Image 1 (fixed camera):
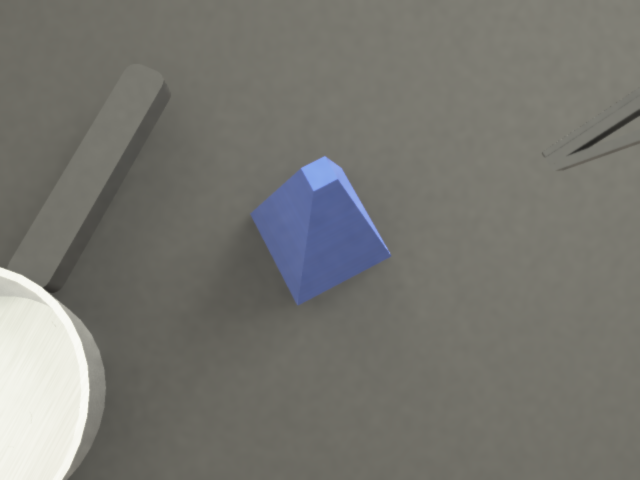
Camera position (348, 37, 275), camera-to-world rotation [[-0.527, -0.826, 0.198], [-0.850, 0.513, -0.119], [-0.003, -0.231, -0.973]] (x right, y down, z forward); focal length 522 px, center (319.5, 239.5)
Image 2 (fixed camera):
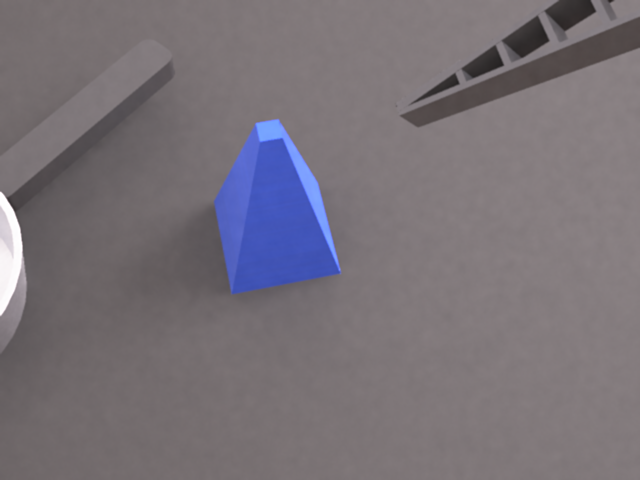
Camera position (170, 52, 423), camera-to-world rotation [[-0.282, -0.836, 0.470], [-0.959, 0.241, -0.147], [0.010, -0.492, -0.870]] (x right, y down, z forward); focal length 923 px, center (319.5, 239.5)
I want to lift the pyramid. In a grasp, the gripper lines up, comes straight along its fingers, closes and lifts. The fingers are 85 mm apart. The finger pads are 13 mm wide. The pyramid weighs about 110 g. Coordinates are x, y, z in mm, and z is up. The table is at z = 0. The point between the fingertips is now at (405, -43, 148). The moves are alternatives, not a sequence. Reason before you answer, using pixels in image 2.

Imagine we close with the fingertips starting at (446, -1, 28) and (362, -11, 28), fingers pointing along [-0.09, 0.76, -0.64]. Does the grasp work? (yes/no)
Open fingertips: (260, 145) and (324, 280)
Their height above the table: 28 mm
Way in: clear.
The fingers overlap it by 21 mm from their tips.
Width at the pads: 45 mm
Once gripped, the pads press on it about 20° from head-on.
Weight: about 110 g
Center of mass: (274, 208)
The pads can hold that.
Answer: yes

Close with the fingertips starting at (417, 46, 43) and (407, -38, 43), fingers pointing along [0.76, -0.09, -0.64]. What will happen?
Open fingertips: (180, 196) and (352, 173)
Their height above the table: 43 mm
Way in: clear.
The fingers overlap it by 28 mm from their tips.
Width at the pads: 37 mm
Once gripped, the pads press on it about 15° from head-on.
Weight: about 110 g
Center of mass: (274, 208)
The pads can hold that.
Answer: It's held firmly, and lifts cleanly.
